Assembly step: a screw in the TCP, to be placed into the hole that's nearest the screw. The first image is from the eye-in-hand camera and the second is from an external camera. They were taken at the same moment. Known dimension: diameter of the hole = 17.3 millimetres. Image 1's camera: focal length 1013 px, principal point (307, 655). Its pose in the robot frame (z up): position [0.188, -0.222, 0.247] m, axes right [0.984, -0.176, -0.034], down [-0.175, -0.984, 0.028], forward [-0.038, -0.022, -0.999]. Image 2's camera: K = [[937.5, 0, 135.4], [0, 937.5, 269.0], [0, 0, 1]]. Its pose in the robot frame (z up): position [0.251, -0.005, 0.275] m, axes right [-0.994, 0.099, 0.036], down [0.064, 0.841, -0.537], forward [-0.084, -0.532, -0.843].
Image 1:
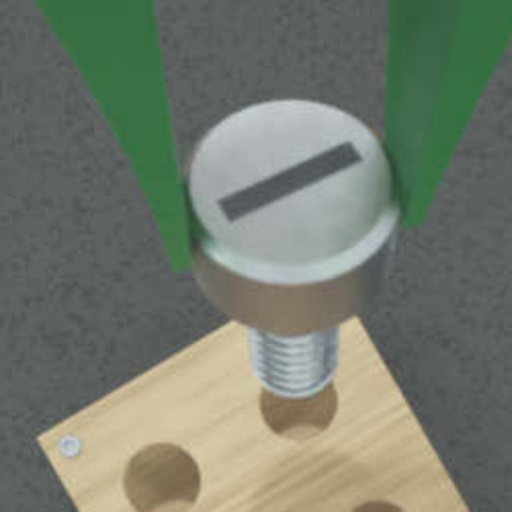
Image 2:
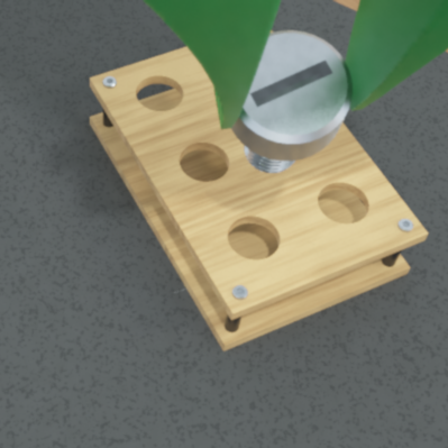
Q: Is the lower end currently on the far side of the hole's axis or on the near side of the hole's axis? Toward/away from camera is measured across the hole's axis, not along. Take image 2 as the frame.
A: Far side
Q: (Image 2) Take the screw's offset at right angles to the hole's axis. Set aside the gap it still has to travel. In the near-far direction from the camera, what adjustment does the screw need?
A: Move it nearer the camera.
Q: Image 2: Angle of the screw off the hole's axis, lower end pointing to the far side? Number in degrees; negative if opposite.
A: 18
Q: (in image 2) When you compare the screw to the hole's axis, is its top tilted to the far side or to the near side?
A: Near side
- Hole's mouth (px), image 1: (298, 401)
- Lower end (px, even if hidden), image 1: (294, 360)
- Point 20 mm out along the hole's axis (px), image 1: (293, 378)
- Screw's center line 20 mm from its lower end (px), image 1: (292, 288)
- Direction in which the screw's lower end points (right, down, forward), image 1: [0.00, 0.29, 0.96]
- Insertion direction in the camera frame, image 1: [0.03, -0.03, 1.00]
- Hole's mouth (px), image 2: (253, 237)
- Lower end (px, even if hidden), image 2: (270, 149)
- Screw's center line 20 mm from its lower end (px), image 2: (279, 121)
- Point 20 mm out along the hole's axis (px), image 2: (263, 200)
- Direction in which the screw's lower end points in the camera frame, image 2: [0.02, 0.25, 0.97]
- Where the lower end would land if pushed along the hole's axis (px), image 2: (250, 232)
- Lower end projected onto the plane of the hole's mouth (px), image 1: (303, 411)
